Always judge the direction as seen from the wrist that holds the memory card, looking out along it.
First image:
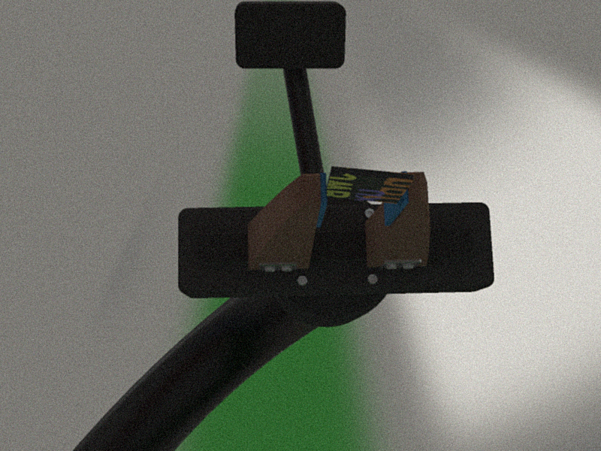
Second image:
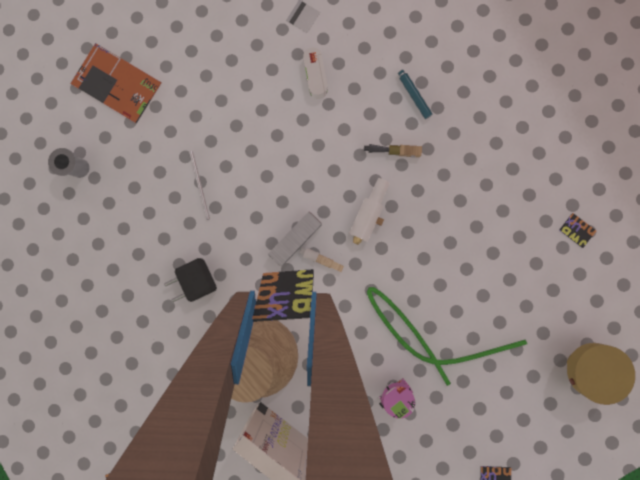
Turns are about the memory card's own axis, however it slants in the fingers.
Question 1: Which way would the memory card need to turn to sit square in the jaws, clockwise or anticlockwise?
clockwise

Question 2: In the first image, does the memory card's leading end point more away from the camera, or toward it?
toward
